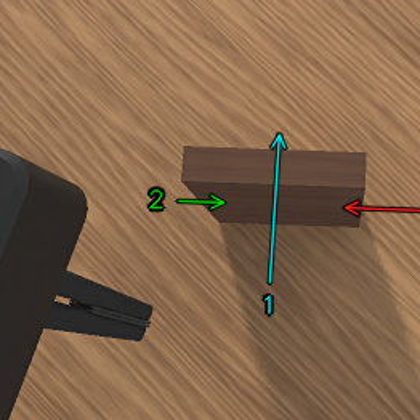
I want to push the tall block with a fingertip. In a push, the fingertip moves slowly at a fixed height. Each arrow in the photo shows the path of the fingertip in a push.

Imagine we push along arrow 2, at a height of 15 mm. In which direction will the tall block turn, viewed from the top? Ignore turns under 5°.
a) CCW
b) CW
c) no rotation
c
